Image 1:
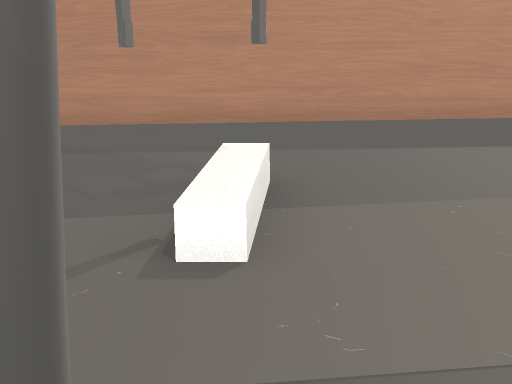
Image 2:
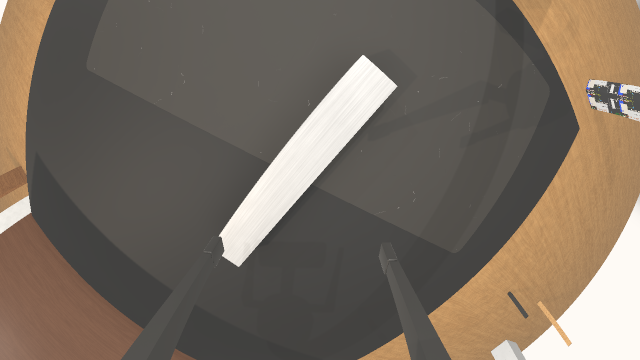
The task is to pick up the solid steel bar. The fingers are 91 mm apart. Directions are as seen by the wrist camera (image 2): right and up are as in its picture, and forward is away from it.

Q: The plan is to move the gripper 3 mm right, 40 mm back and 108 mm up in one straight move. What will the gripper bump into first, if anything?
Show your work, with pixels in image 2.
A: Path of the gripper's tip: (299, 249) to (301, 22)
Height above the table: 108 mm to 108 mm
Nothing is in the way.
Answer: Nothing
